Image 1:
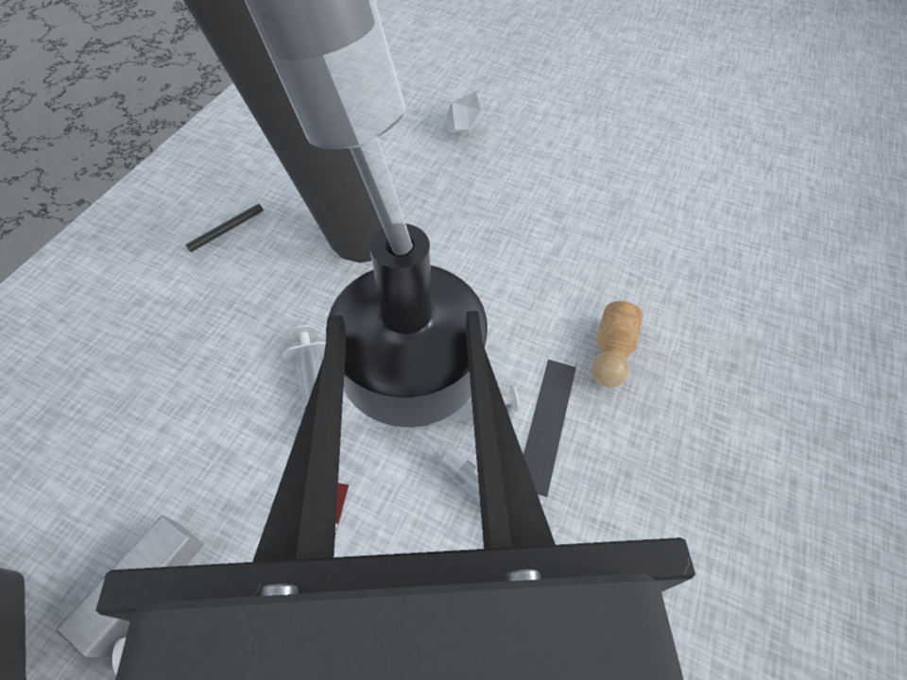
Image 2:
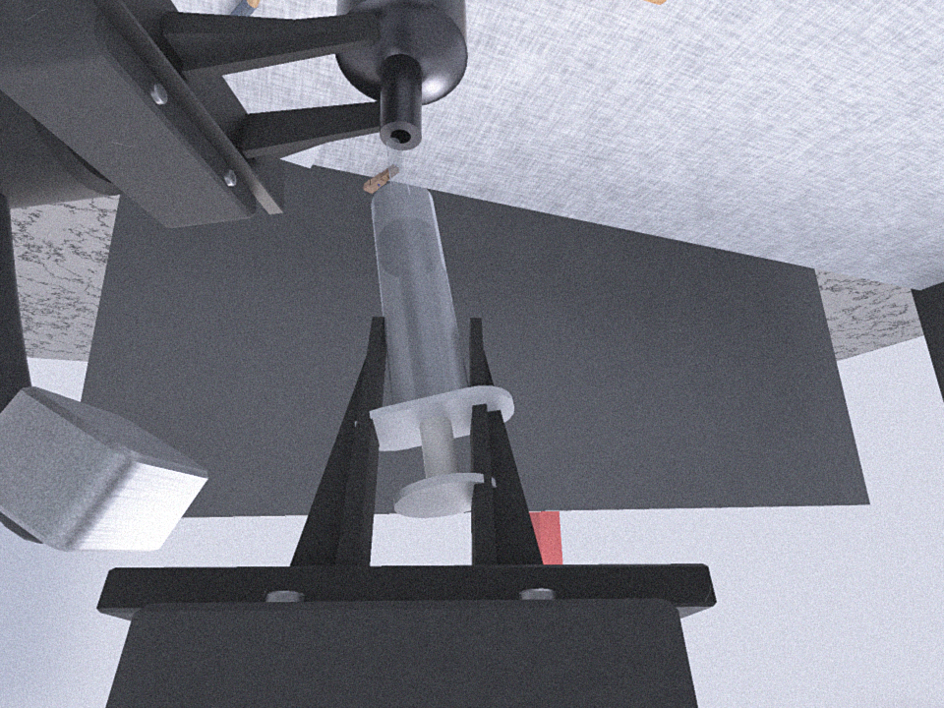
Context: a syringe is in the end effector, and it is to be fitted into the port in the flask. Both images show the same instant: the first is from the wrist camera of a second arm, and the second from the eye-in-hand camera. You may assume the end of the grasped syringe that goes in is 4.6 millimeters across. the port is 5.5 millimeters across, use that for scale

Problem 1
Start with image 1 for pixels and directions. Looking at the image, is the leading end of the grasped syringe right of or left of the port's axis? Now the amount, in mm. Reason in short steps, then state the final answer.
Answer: Tip at (402, 248), port at (399, 245)
Gap along the axis ≈ 1.6 mm
Pushed straight in, it lands at (403, 253)
Its miss has a component of 2.3 px right
Scale that way ≈ 5.35 px/mm
Offset = 2.3 / 5.35 = 0.4 mm
Answer: right, 0.4 mm
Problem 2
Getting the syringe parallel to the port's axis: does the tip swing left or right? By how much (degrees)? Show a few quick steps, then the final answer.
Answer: Tip at (402, 248)
30 mm back along its center line: (341, 83)
If it were straight, that would be at (389, 96)
The difference has a component of 47.0 px left
At about 7.35 px/mm, that's 47.0 / 7.35 = 6.4 mm
Its rear end leans asin(6.4 / 30) = 12° that way, so its tip points right
Answer: left, 12°
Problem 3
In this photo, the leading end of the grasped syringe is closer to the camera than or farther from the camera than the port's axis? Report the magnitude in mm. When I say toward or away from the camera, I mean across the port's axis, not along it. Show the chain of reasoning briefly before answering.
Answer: Image 1: tip at (402, 248), port at (399, 245)
Image 2: tip at (393, 143), port at (400, 136)
Let g be the gap along the axis, d the offset away from image 1's camera, and s the offset to the right in image 1
s ≈ 0.4 mm
In image 1 it looks -0.6 mm out along the axis: 0.67 g + 0.74 d = -0.6
In image 2 it looks 1.9 mm out along the axis: 0.76 g - 0.19 d + 0.62 s = 1.9
Solving: g = 1.6 mm, d = -2.3 mm
Answer: closer, 2.3 mm
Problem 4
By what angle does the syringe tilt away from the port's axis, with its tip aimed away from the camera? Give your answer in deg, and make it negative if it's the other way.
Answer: -11
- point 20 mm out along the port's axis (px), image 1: (391, 157)
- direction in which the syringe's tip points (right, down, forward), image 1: [0.21, 0.63, 0.75]
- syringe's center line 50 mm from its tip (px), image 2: (414, 284)
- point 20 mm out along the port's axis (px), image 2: (399, 200)
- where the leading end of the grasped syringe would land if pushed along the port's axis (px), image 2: (393, 138)
